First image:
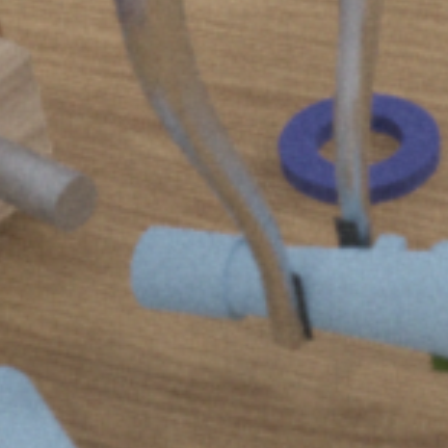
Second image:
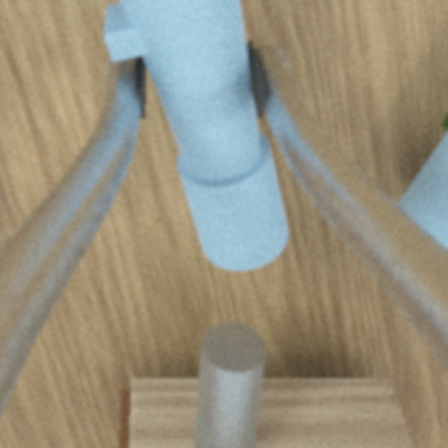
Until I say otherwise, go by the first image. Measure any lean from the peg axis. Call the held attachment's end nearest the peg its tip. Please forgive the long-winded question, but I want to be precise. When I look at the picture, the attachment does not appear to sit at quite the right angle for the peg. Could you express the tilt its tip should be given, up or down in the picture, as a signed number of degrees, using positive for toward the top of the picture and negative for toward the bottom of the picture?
+17°
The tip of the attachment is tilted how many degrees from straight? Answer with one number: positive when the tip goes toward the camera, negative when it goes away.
+6°
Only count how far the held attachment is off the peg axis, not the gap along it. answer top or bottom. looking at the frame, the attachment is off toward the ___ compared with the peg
bottom
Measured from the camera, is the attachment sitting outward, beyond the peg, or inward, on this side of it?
Outward
